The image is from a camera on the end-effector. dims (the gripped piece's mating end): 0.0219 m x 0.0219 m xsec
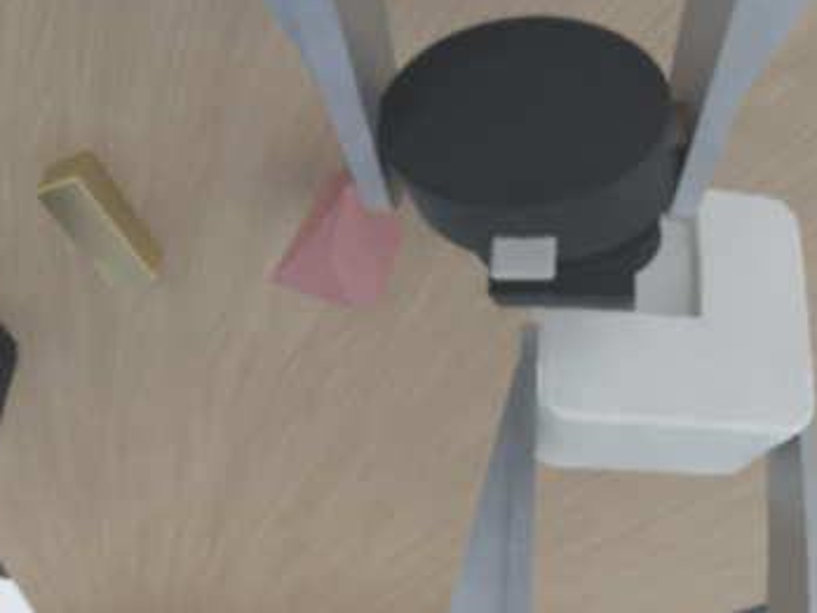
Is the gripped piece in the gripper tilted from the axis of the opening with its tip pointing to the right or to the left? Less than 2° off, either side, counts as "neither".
Right
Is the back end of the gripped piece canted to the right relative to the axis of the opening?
No
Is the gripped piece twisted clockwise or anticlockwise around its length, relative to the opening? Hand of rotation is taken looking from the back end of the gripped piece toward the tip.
Clockwise
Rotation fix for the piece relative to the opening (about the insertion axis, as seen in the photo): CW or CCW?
CCW
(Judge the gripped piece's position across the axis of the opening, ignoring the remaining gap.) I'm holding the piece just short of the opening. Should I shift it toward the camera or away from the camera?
I should shift it away from the camera.
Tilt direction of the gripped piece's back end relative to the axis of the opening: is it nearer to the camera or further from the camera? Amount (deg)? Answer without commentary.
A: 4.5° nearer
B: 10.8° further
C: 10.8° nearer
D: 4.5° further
C
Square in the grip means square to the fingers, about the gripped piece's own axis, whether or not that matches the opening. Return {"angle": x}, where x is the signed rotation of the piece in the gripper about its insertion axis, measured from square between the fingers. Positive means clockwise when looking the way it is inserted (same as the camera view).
{"angle": 2.6}
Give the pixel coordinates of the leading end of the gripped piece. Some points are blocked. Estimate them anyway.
(570, 247)
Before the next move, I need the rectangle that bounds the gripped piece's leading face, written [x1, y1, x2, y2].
[503, 191, 636, 309]
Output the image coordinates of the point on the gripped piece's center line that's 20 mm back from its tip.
(552, 197)
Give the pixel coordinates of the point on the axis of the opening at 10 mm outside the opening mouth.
(647, 225)
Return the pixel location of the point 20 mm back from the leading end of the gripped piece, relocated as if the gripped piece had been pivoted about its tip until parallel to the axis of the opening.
(583, 180)
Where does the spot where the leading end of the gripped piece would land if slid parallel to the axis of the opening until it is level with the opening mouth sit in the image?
(567, 261)
